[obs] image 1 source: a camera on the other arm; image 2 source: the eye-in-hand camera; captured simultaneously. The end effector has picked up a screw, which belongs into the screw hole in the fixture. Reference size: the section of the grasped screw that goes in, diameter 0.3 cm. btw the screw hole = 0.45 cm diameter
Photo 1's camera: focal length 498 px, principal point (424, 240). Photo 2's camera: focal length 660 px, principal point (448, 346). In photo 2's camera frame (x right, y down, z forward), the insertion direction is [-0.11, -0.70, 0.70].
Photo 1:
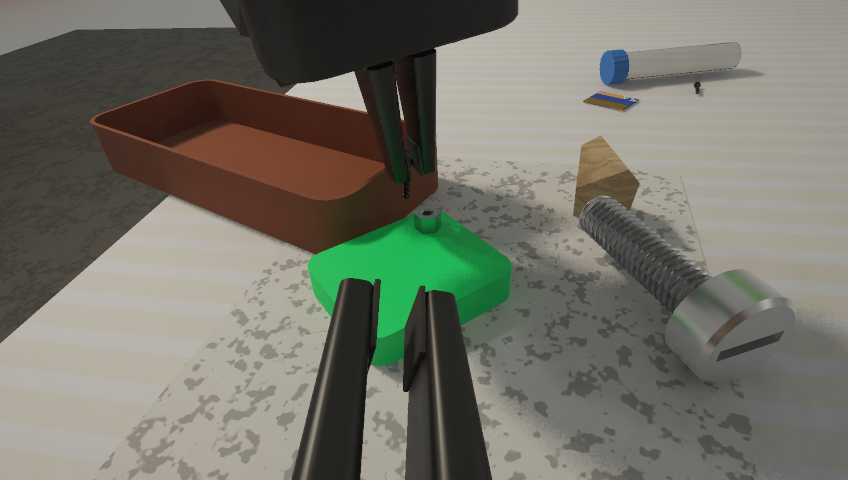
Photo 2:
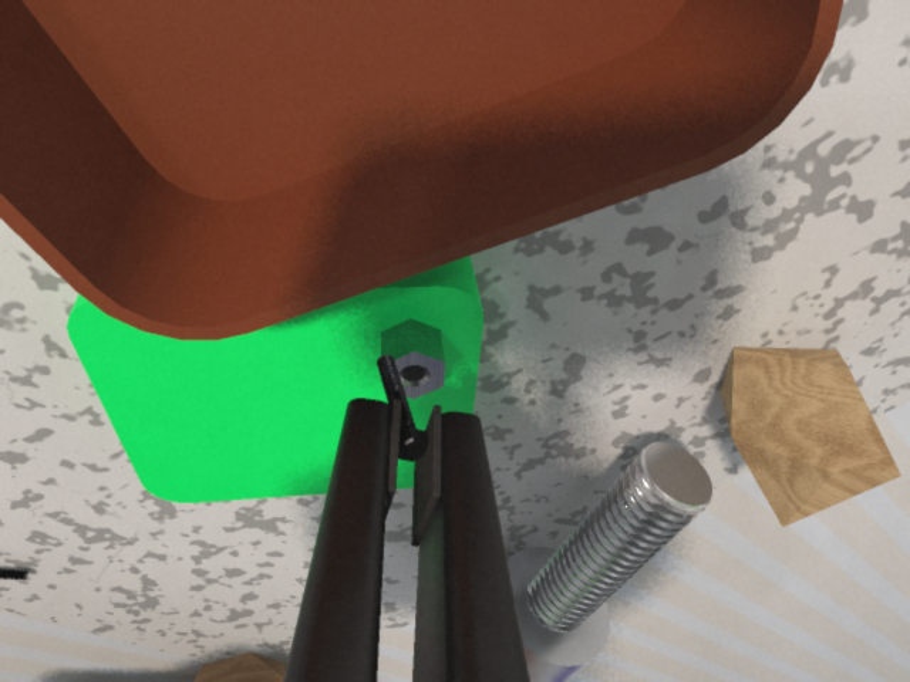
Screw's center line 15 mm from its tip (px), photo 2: (406, 429)
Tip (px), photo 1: (406, 197)
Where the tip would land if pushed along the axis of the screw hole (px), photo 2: (383, 338)
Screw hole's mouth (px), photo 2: (413, 376)
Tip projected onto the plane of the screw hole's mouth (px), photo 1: (406, 207)
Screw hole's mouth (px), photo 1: (427, 212)
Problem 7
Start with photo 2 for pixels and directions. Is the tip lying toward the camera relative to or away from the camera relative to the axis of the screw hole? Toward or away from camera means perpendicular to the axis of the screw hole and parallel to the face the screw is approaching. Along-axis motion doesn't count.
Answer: Toward
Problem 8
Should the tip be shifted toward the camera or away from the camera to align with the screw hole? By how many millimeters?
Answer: Away, 9.9 mm
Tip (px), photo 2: (385, 360)
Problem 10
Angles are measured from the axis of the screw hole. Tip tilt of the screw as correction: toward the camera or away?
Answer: As correction, the tip should be tilted 1.9° toward the camera.
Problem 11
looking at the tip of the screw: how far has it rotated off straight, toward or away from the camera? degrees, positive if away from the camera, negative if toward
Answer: +1.9°
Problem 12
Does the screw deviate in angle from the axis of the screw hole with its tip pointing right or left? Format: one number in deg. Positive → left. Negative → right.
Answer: 9.5
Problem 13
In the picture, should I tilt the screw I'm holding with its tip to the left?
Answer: No
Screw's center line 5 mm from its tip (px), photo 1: (406, 188)
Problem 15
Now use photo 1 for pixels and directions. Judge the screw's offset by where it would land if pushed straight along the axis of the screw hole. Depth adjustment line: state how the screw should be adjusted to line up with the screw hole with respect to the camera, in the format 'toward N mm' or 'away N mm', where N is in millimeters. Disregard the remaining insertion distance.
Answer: toward 5.6 mm
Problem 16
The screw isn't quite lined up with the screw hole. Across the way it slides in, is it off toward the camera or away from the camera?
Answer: away
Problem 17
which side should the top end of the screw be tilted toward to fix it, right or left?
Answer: left
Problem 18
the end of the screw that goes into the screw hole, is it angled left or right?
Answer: left
